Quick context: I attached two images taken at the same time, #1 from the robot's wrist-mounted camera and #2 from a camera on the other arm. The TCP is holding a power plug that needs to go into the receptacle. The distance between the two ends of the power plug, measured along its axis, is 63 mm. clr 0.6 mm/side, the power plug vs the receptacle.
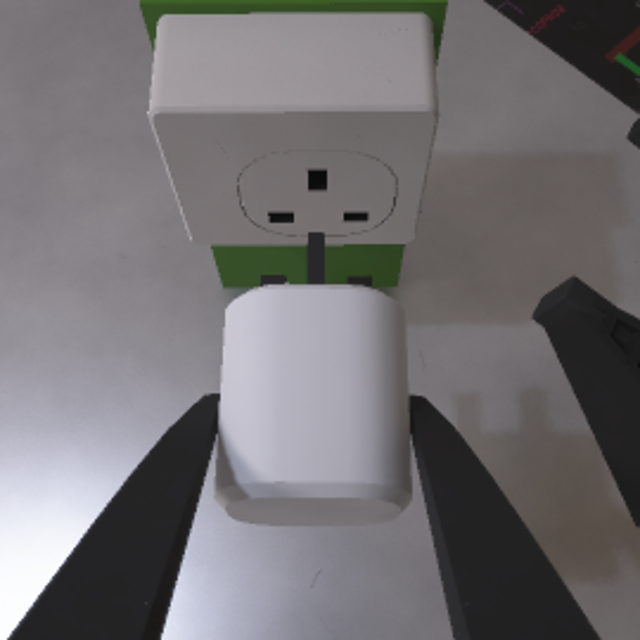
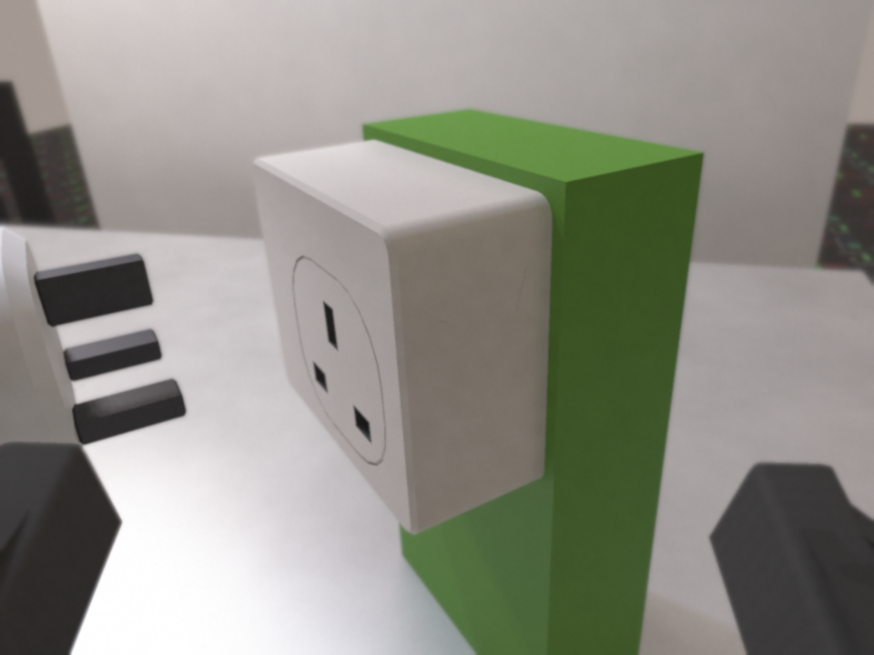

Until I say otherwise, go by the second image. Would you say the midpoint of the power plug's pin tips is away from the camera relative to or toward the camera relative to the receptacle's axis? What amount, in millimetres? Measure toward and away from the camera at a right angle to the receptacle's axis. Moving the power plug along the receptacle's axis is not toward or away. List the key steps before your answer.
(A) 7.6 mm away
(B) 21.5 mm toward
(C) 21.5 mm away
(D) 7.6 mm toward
The second image: tip at x=157, y=319, receptacle at x=334, y=359
The first image: tip at x=316, y=258, receptacle at x=317, y=197
Let g be the gap along the axis, d the offset away from the second image's camera, and s the offset downward in the second image
s ≈ -15.7 mm
In the second image it looks 26.6 mm out along the axis: 0.96 g + 0.29 d + 0.02 s = 26.6
In the first image it looks -0.3 mm across the axis (right is positive): -0.89 d + 0.45 s = -0.3
Solving: g = 30.3 mm, d = -7.6 mm
Answer: D

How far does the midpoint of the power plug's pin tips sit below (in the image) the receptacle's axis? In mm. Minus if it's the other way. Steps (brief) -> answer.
Tip at x=157, y=319, receptacle at x=334, y=359
Gap along the axis ≈ 30.4 mm
Pushed straight in, it lands at x=324, y=278
Its miss has a component of 80.5 px up in the image
Scale that way ≈ 5.12 px/mm
Offset = 80.5 / 5.12 = 15.7 mm
Answer: -15.7

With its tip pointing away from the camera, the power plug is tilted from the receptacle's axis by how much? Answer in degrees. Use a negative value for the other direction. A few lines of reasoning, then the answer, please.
Tip at x=157, y=319
20 mm back along its center line: x=25, y=349
If it were straight, that would be at x=25, y=351
The difference has a component of 0.1 px away from the camera
At about 0.78 px/mm, that's 0.1 / 0.78 = 0.1 mm
Its back end leans asin(0.1 / 20) = 0° that way
Answer: 0

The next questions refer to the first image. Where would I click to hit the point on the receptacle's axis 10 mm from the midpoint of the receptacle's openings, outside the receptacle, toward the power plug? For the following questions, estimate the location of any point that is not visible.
x=317, y=227

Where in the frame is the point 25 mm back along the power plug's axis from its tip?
x=315, y=351

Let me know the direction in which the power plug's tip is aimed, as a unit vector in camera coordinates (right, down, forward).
[0.00, -0.94, 0.35]

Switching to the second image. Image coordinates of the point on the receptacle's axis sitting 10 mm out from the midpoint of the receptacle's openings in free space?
x=287, y=373

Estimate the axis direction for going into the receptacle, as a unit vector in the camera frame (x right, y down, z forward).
[0.86, -0.26, 0.43]

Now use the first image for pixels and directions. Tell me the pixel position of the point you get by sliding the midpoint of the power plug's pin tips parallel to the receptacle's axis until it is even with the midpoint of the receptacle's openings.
x=316, y=156

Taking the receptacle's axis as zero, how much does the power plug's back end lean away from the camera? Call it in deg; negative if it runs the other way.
-1

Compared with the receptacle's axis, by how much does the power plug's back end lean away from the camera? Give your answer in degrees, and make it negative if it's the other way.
-1
